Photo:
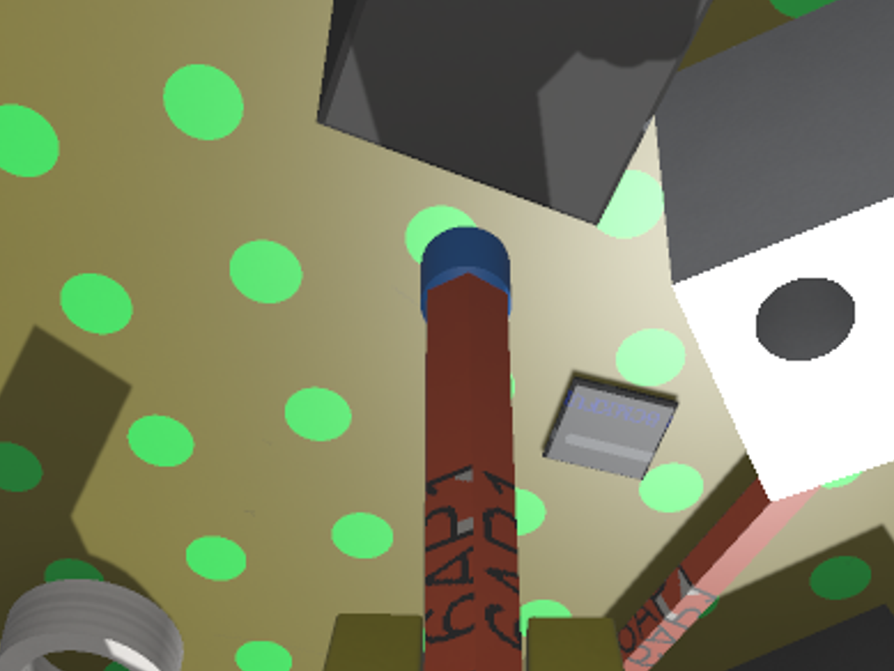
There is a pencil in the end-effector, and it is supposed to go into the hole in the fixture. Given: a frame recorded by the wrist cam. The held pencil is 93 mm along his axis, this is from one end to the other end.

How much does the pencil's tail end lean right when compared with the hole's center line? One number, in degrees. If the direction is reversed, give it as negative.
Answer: 1
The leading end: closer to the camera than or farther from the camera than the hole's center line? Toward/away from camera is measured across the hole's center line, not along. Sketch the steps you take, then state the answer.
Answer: Leading end at (465, 259), hole at (805, 320)
Gap along the axis ≈ 4.4 mm
Pushed straight in, it lands at (466, 237)
Its miss has a component of 124.2 px closer to the camera
Scale that way ≈ 7.34 px/mm
Offset = 124.2 / 7.34 = 16.9 mm
Final answer: closer
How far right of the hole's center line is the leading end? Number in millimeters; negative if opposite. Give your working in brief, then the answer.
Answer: Leading end at (465, 259), hole at (805, 320)
Gap along the axis ≈ 4.4 mm
Pushed straight in, it lands at (466, 237)
Its miss has a component of 331.2 px left
Scale that way ≈ 8.6 px/mm
Offset = 331.2 / 8.6 = 38.5 mm
Final answer: -38.5
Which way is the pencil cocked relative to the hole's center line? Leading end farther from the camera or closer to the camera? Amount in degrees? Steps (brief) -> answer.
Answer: If it were straight, the pencil would be seen about 34° from end-on
It's seen about 35° from end-on
Its tail end leans 35 - 34 = 1° farther from the camera, so its leading end points closer to the camera
Final answer: 1° closer
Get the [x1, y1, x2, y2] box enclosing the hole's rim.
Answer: [754, 276, 855, 361]
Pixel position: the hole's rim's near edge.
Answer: (805, 277)
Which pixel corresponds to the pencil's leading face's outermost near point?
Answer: (459, 229)
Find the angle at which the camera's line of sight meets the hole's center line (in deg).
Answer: 37
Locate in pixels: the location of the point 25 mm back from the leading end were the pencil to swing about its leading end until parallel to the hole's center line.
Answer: (461, 400)
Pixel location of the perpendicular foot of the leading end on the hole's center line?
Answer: (809, 343)
